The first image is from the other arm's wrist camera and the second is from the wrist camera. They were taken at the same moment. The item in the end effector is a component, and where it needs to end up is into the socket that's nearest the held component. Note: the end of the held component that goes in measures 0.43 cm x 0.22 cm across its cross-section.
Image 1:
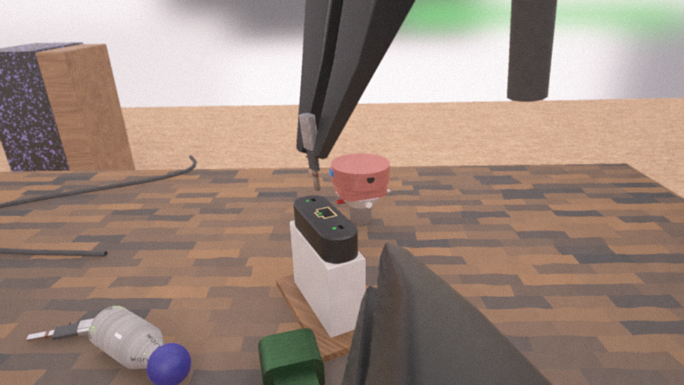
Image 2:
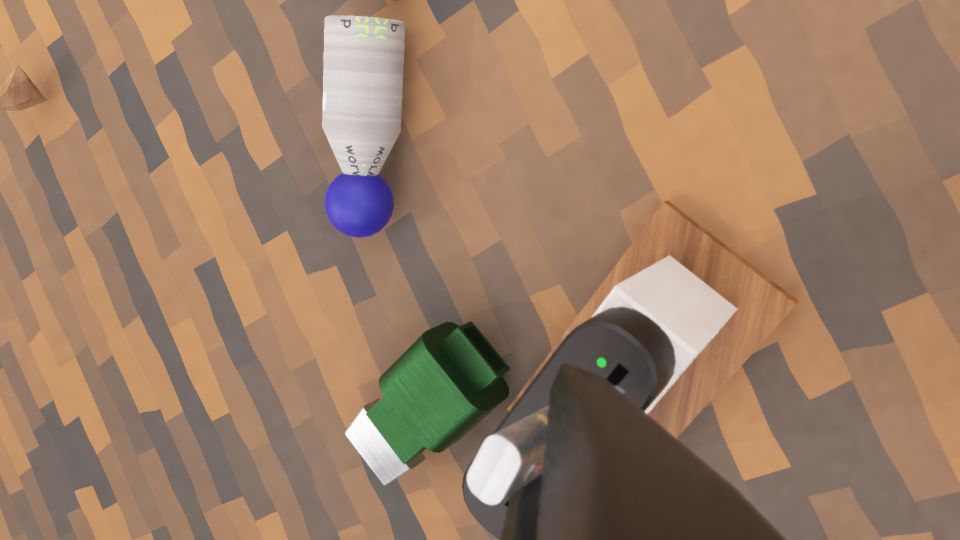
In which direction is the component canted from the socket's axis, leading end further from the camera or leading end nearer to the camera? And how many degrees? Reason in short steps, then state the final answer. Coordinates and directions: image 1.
Leading end at [317, 189]
30 mm back along its center line: [311, 146]
If it were straight, that would be at [315, 145]
The difference has a component of 0.3 px nearer to the camera
At about 0.5 px/mm, that's 0.3 / 0.5 = 0.6 mm
Its tail end leans asin(0.6 / 30) = 1° that way, so its leading end points further from the camera
Answer: further, 1 degree
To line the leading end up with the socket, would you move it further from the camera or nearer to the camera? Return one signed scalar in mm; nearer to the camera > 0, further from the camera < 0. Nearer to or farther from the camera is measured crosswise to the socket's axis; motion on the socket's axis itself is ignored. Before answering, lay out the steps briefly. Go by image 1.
Image 1: leading end at [317, 189], socket at [313, 199]
Image 2: leading end at [616, 396], socket at [617, 375]
Let g be the gap along the axis, d the offset away from image 1's camera, and s the offset to the right in image 1
s ≈ 3.0 mm
In image 1 it looks 6.3 mm out along the axis: 0.91 g + 0.42 d = 6.3
In image 2 it looks 3.0 mm out along the axis: 0.41 g - 0.89 d + 0.2 s = 3.0
Solving: g = 6.7 mm, d = 0.4 mm
Answer: 0.4
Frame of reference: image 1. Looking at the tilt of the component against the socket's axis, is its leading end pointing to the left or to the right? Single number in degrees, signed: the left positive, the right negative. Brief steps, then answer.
Leading end at [317, 189]
30 mm back along its center line: [311, 146]
If it were straight, that would be at [315, 145]
The difference has a component of 4.4 px to the left
At about 1.63 px/mm, that's 4.4 / 1.63 = 2.7 mm
Its tail end leans asin(2.7 / 30) = 5° that way, so its leading end points to the right
Answer: -5
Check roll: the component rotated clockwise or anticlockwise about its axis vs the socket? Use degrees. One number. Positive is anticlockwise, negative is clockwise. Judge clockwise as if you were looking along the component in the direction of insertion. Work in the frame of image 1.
9
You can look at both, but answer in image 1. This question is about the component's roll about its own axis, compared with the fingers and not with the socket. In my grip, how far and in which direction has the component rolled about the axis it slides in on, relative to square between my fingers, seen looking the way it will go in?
6° clockwise
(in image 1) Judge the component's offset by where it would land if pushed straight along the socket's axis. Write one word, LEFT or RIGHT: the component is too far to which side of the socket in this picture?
RIGHT
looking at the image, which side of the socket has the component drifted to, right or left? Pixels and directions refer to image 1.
right
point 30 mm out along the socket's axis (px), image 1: [311, 156]
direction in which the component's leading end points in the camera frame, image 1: [0.11, 0.89, 0.43]
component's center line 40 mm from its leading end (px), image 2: [522, 452]
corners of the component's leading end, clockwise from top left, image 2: [616, 385], [625, 391], [615, 408], [607, 401]
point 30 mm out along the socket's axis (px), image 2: [564, 421]
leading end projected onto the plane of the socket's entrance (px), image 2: [626, 387]
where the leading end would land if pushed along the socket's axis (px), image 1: [318, 199]
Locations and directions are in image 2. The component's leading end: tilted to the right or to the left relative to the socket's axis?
right
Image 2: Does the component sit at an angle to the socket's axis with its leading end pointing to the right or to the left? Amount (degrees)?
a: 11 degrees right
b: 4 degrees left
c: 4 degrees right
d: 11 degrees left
c
